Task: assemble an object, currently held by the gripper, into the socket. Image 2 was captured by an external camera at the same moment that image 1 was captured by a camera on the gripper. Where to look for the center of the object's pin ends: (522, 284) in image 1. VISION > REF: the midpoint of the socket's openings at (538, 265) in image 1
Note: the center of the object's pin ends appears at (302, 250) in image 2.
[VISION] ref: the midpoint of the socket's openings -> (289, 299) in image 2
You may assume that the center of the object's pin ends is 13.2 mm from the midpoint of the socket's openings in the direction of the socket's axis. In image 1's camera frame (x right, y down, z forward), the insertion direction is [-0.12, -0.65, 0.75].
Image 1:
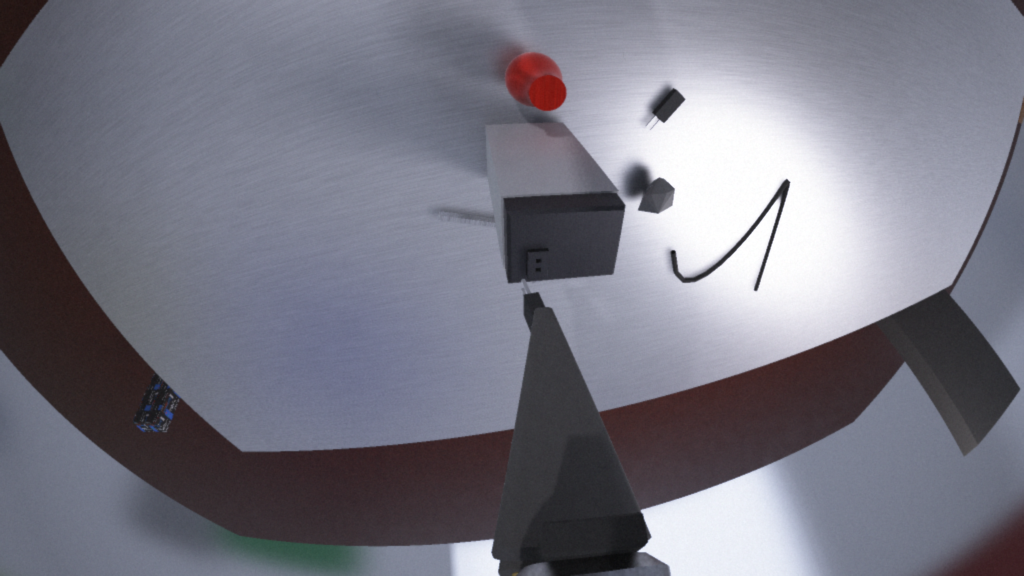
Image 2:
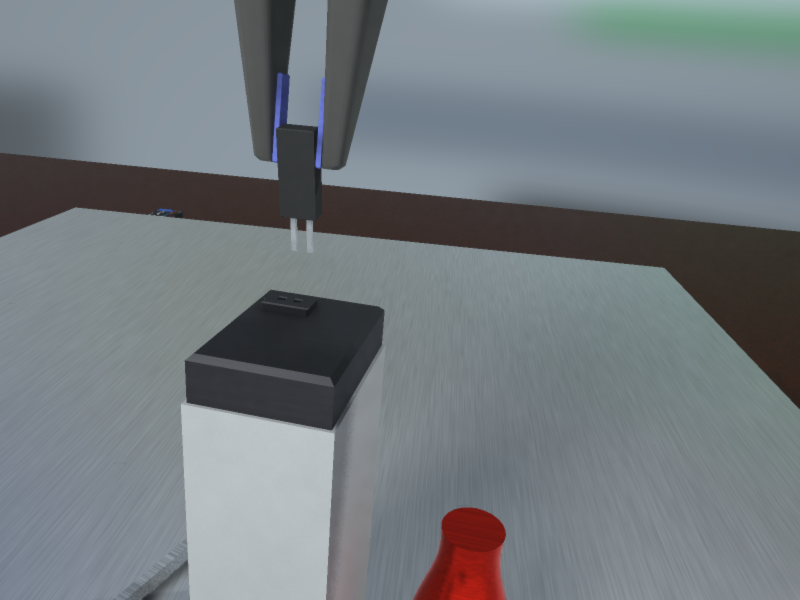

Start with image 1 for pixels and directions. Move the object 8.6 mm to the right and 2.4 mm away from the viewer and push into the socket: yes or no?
No. Tilt the object's tail end 7.1 deg to the left and 2.3 deg toward the viewer, pivoting on its tip. Then make that move, and guide it straight in.
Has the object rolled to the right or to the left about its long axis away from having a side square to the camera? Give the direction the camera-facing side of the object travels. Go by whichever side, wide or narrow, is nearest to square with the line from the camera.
Right
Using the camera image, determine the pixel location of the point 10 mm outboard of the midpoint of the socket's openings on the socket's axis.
(542, 279)
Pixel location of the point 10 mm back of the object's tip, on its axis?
(529, 300)
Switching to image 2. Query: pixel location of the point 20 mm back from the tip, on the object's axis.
(300, 188)
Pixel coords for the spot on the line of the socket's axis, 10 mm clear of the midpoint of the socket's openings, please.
(290, 268)
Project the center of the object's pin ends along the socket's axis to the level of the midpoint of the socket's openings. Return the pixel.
(301, 290)
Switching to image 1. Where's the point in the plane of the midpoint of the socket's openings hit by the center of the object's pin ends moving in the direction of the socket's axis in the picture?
(518, 266)
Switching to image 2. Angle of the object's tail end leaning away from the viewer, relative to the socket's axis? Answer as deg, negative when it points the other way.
-6.7
